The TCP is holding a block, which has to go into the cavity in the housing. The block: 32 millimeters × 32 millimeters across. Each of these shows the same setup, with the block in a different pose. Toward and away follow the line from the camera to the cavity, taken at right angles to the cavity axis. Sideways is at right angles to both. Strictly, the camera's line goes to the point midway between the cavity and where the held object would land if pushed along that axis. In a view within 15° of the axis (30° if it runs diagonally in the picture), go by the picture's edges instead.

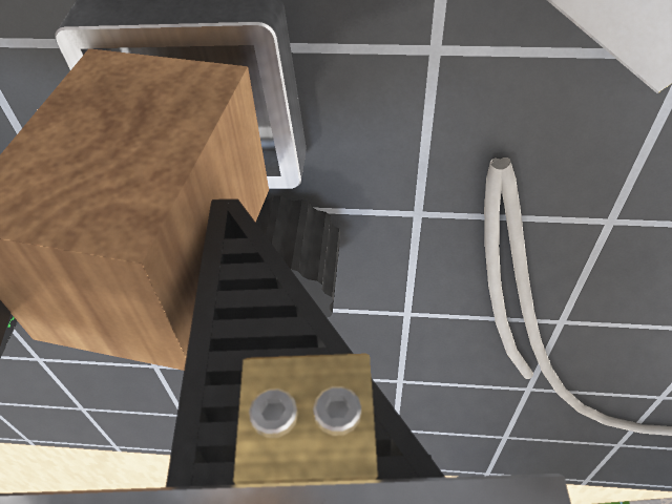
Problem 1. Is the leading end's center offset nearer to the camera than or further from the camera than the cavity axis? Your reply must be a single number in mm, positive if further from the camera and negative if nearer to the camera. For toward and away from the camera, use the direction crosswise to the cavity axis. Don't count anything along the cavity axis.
-0.4

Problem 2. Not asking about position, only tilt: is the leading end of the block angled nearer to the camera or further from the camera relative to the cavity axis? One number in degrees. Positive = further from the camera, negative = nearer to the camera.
-4

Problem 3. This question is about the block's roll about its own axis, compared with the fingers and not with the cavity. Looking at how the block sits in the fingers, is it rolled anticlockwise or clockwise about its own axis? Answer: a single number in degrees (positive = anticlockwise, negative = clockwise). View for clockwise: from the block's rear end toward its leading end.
0

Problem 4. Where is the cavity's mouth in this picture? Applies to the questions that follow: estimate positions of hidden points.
[189, 118]

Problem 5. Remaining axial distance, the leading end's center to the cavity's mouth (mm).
2.5 mm

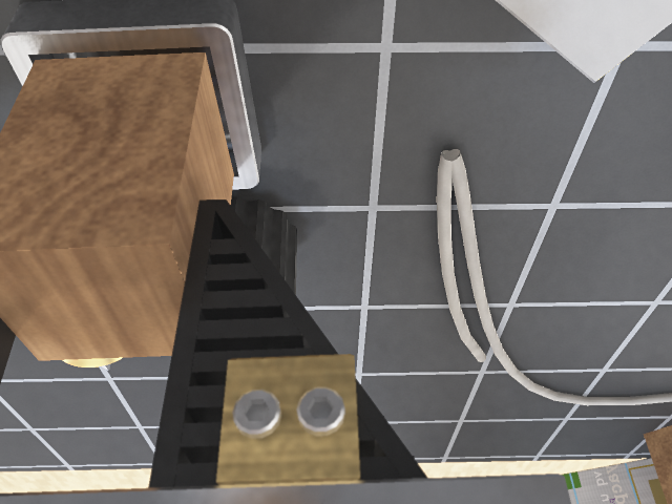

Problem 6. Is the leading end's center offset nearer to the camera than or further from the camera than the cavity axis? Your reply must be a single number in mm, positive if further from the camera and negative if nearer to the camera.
0.0

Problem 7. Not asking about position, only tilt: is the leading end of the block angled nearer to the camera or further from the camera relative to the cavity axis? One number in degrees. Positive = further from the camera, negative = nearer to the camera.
0

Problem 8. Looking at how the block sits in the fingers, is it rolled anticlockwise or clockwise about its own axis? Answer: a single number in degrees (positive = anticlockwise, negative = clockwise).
0

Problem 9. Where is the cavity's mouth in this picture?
[144, 122]

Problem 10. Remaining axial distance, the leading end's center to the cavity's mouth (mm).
0.2 mm

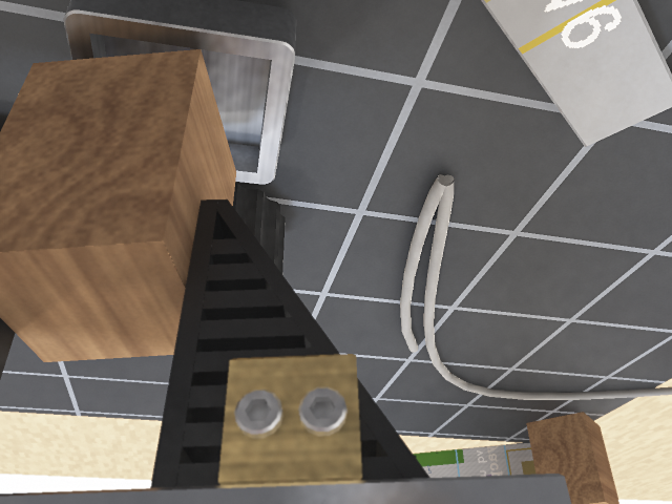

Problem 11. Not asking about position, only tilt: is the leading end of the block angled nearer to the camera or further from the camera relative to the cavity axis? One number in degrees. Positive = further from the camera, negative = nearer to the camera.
4

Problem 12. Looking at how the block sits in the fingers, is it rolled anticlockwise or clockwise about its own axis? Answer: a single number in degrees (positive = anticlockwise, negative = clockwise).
2

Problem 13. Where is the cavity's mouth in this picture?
[184, 112]

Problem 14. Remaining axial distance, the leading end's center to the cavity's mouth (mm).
4.4 mm

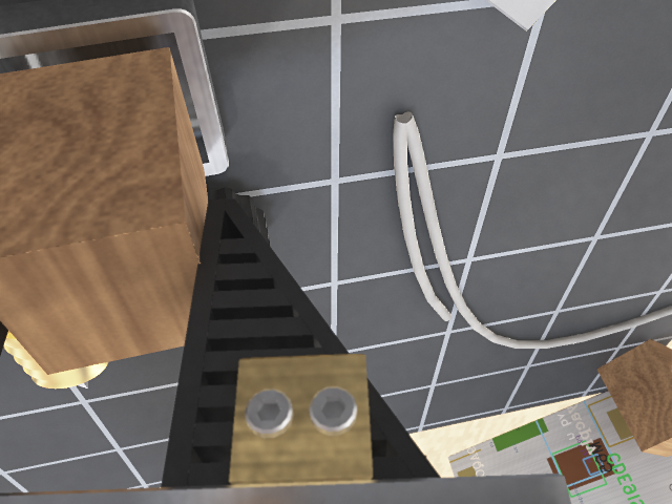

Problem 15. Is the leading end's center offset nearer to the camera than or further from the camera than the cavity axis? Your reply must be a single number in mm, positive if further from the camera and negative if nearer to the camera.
0.4

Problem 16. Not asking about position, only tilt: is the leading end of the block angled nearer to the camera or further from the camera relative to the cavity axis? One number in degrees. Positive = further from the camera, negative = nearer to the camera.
1

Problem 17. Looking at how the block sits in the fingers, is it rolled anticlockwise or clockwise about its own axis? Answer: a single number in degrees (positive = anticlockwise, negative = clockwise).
0

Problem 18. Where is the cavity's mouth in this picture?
[112, 117]

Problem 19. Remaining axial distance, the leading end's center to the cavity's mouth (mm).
2.9 mm

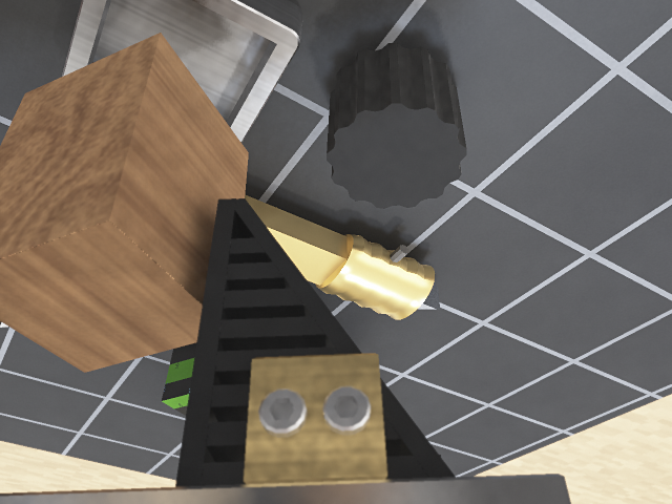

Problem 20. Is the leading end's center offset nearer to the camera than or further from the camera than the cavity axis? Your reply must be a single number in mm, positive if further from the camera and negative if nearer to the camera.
4.5

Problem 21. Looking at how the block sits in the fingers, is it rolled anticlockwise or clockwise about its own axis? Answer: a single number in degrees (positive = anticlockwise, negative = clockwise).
21

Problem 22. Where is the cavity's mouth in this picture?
[174, 67]

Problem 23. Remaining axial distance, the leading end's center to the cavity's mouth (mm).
16.2 mm

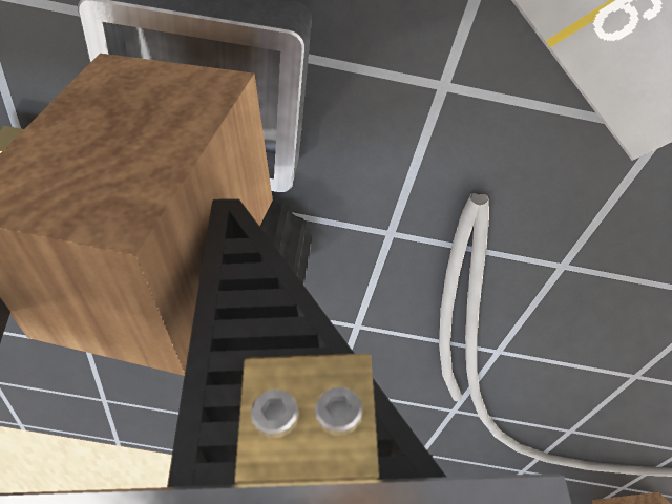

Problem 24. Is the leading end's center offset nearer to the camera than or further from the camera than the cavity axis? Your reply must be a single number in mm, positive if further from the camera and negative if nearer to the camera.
2.1

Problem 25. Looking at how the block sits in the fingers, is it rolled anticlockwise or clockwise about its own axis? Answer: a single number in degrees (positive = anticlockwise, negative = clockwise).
-1

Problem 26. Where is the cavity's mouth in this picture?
[197, 108]

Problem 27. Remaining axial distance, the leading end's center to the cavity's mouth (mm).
4.6 mm

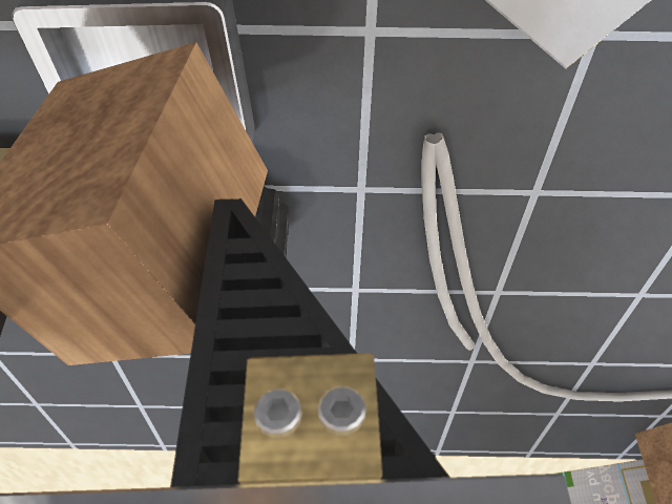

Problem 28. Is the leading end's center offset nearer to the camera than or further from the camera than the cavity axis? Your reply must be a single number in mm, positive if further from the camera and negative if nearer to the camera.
-4.5

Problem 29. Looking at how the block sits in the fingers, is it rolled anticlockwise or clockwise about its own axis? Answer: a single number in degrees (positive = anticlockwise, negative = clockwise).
17

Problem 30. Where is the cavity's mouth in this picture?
[143, 95]

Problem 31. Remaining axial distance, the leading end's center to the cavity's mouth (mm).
12.2 mm

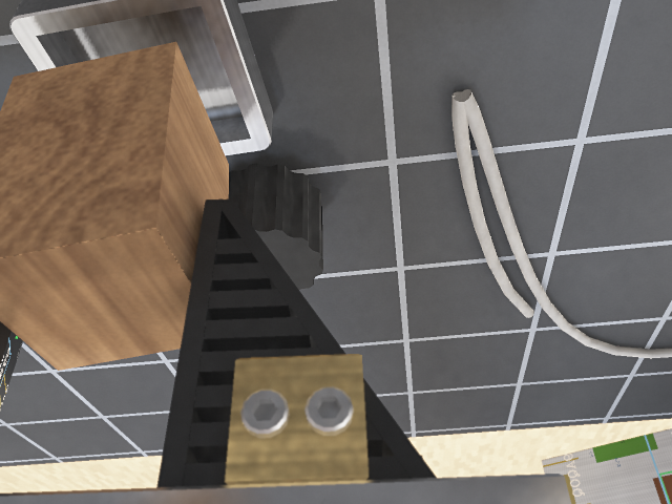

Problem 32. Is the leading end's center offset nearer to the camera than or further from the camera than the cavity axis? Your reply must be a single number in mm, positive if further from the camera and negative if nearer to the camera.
2.5

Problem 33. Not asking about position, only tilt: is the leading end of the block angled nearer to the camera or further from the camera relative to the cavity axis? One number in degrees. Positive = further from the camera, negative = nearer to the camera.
3

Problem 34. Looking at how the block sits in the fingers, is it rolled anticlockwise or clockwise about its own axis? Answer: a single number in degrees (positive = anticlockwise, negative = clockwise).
8

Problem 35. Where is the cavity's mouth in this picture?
[152, 91]

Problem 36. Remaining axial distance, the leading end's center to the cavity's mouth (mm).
9.1 mm
